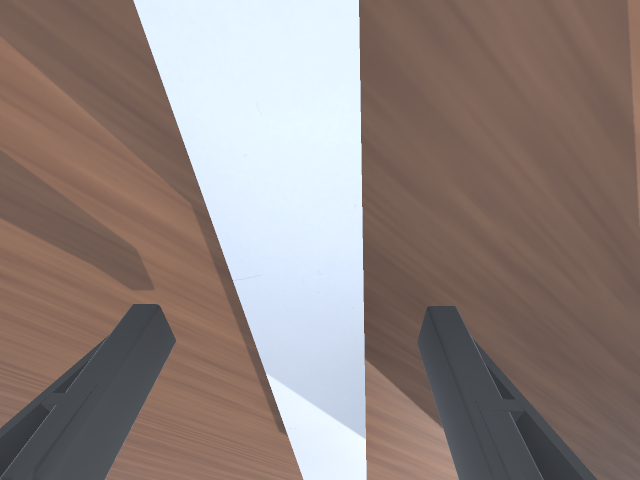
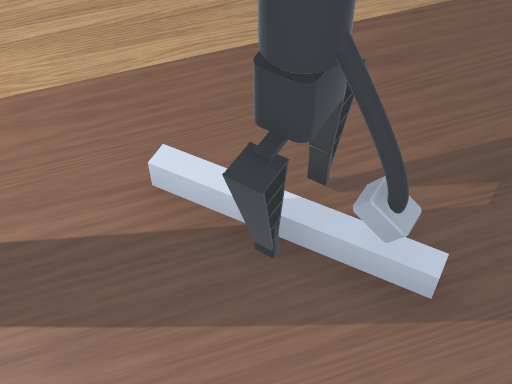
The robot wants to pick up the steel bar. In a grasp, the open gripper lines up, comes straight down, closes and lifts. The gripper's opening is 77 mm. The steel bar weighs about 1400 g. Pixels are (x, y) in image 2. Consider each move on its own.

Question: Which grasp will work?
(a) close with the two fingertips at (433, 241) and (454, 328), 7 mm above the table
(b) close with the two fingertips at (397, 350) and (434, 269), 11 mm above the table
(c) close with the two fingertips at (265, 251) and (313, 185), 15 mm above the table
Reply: (c)

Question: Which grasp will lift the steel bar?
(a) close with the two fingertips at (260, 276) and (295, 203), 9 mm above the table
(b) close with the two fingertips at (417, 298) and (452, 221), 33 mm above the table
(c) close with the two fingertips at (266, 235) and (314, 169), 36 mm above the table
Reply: (a)

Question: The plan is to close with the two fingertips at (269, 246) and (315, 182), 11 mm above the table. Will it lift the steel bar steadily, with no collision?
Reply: Yes
